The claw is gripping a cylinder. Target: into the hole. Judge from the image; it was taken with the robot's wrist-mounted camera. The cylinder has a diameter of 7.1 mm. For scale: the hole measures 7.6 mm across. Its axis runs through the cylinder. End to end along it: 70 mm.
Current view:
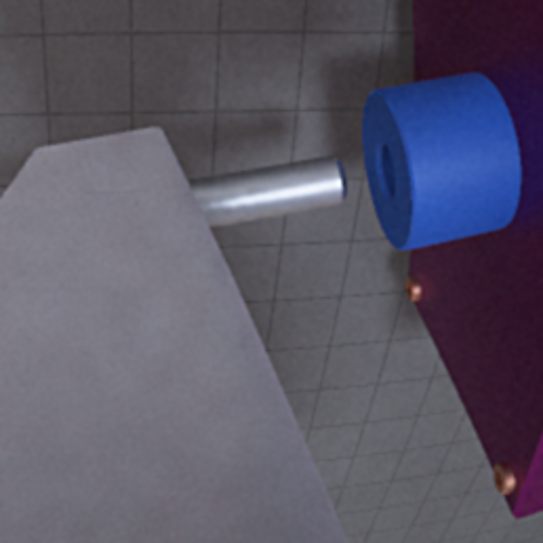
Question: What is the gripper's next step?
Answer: It's lined up and straight, so push it straight in.
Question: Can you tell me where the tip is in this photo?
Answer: (342, 179)
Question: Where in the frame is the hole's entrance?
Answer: (385, 170)
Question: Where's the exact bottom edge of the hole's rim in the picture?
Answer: (389, 197)
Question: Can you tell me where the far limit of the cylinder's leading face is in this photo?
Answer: (339, 179)
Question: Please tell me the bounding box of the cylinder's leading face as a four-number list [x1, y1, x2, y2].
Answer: [338, 162, 347, 196]
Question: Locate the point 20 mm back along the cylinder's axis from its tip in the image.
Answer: (201, 203)
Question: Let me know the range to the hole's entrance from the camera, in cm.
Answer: 10.3 cm
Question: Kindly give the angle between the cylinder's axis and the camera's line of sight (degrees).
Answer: 78 deg
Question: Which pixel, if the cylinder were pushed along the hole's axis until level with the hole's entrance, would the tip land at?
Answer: (385, 171)
